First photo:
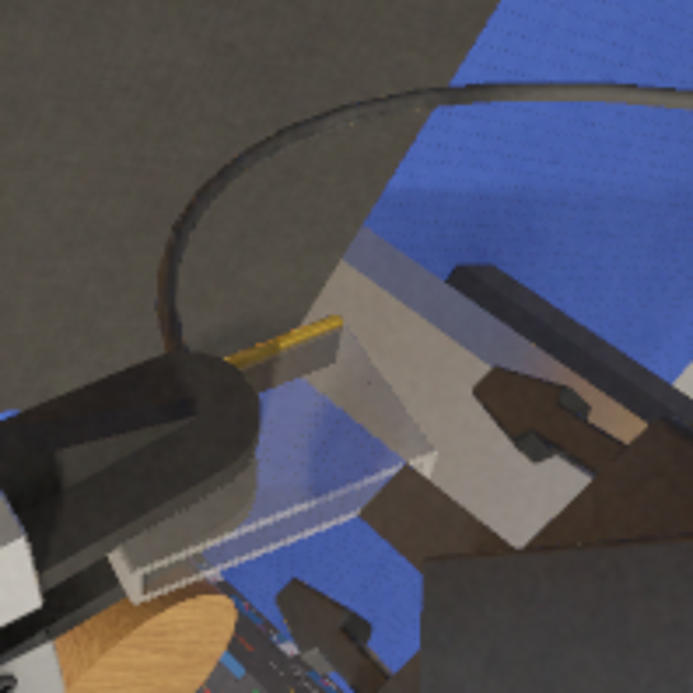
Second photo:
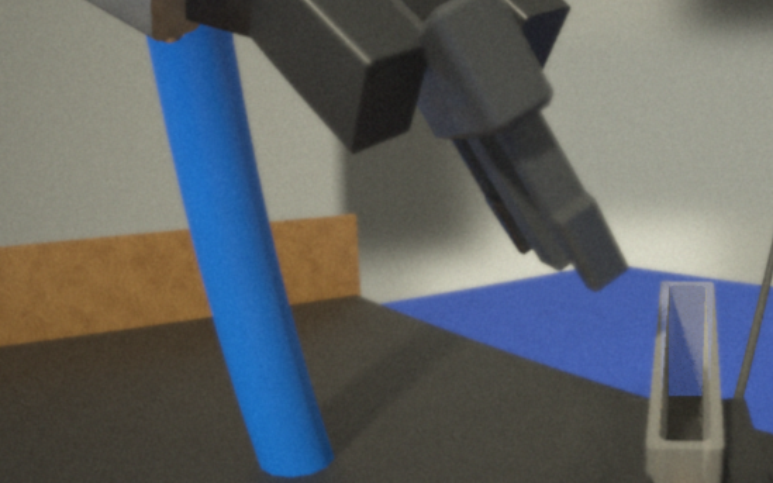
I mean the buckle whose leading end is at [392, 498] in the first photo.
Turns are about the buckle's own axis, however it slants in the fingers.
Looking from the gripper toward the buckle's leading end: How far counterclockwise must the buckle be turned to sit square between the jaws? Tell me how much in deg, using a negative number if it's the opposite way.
24.8
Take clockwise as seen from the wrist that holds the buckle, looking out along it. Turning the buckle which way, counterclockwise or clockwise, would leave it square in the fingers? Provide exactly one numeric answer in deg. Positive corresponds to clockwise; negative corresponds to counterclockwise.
-24.8
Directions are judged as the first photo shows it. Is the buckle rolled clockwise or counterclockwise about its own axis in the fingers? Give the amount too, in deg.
24.8° clockwise
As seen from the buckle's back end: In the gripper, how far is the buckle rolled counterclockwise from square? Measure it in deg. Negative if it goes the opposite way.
-24.8
